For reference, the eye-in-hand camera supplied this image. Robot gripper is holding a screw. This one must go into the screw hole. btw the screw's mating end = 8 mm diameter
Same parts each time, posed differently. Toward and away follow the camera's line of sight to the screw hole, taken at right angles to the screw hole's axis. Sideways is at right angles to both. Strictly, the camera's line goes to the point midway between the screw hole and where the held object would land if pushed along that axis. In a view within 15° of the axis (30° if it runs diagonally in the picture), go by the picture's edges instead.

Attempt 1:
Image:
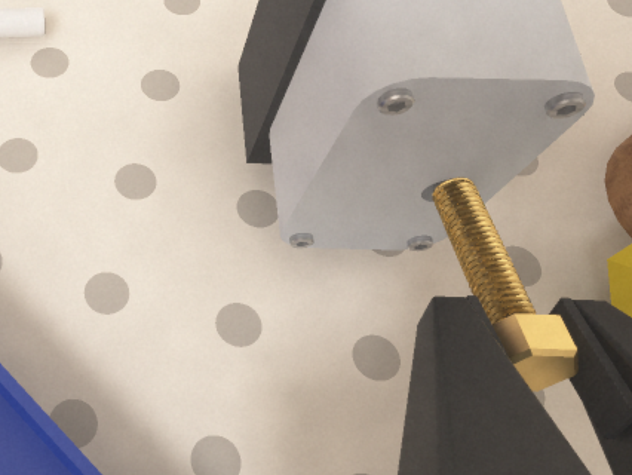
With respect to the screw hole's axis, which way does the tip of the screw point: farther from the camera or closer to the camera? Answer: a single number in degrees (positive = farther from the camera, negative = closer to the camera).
14

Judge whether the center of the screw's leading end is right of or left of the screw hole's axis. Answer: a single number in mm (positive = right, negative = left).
1

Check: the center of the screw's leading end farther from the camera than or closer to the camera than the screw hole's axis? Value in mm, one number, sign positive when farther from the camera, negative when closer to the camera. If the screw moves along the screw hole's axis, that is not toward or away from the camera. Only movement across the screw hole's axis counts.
-2

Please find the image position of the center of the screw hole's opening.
(447, 190)

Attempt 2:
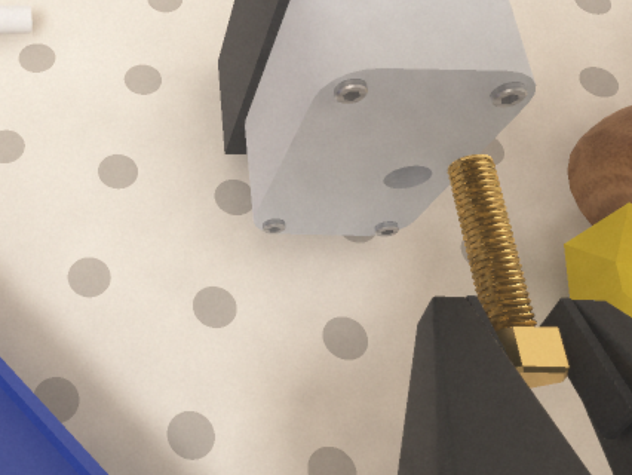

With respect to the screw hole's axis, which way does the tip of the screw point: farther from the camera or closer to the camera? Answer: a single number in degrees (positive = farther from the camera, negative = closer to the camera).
0

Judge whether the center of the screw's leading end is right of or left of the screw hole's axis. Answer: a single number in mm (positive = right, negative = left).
11

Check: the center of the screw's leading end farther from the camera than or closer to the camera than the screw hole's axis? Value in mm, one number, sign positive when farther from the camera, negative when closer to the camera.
-12

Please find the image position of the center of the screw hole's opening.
(407, 177)

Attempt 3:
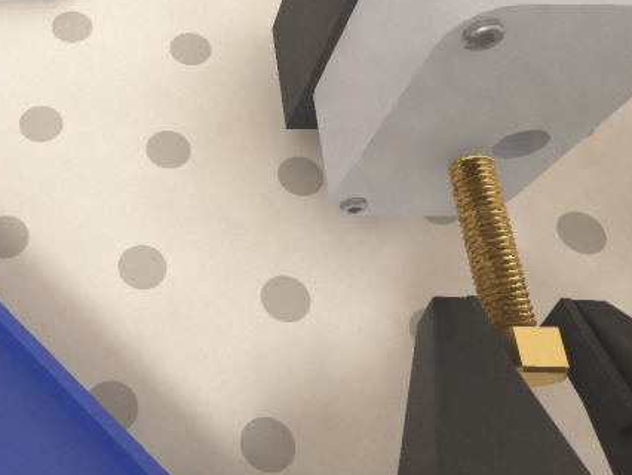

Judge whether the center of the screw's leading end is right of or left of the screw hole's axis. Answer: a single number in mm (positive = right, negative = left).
-9

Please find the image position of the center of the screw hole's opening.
(520, 144)

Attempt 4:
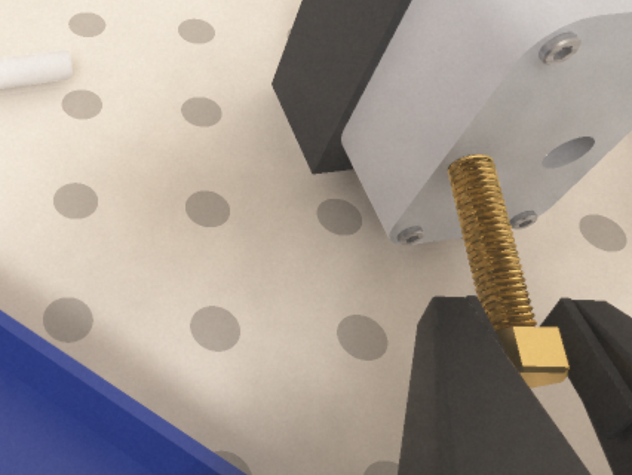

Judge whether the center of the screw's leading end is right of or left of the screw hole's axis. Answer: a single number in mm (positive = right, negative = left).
-15

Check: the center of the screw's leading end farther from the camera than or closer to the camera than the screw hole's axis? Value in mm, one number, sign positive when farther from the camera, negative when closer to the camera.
-17

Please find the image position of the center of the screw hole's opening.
(567, 153)

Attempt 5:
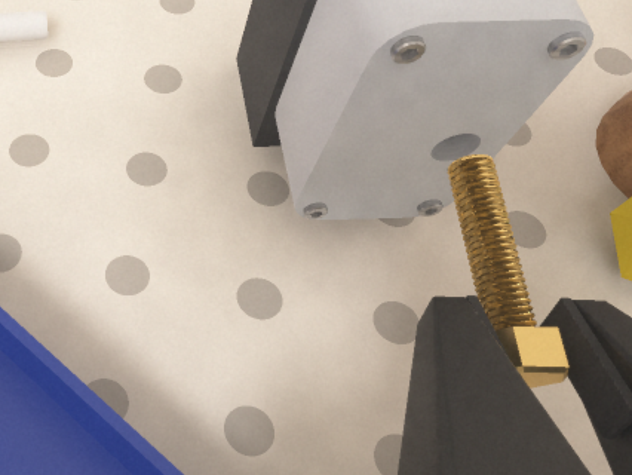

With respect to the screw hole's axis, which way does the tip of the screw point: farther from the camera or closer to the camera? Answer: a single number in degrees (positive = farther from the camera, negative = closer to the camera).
-1

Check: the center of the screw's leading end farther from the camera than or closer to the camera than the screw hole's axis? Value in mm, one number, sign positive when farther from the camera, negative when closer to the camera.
-11

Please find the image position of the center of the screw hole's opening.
(455, 147)

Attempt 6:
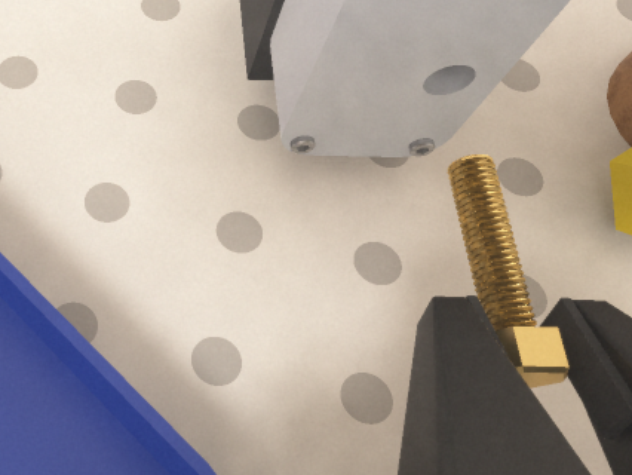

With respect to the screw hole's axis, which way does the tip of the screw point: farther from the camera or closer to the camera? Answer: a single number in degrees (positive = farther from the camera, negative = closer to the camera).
0

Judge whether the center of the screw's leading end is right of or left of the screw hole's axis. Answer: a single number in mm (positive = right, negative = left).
0

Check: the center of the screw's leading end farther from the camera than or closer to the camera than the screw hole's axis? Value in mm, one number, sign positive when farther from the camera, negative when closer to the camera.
0

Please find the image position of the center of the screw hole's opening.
(448, 80)

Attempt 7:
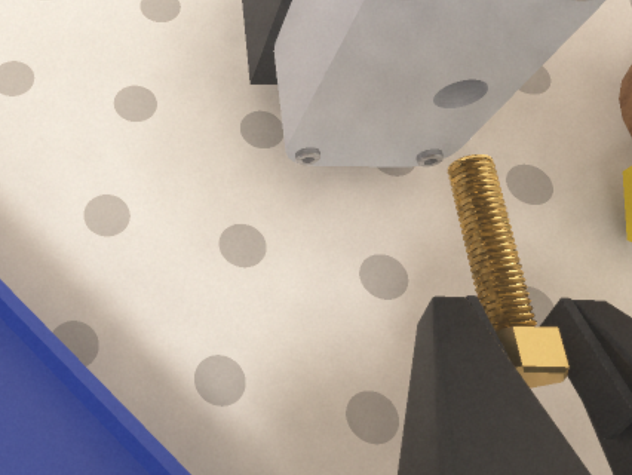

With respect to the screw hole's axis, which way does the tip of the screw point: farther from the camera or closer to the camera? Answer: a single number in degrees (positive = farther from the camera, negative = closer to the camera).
2

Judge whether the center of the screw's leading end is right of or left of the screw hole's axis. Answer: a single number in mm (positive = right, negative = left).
-1

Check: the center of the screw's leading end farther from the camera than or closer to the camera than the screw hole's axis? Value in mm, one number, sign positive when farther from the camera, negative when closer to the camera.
2

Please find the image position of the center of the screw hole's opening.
(460, 94)

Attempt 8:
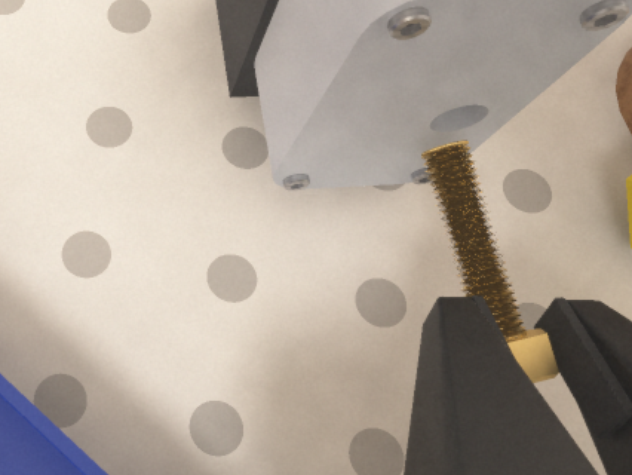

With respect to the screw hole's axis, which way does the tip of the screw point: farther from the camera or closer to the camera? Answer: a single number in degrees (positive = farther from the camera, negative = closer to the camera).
-16

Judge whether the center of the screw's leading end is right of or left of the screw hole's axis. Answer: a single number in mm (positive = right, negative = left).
-3

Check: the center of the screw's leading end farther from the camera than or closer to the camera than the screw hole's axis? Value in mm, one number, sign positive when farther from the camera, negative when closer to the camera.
-3

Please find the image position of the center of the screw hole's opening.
(458, 118)
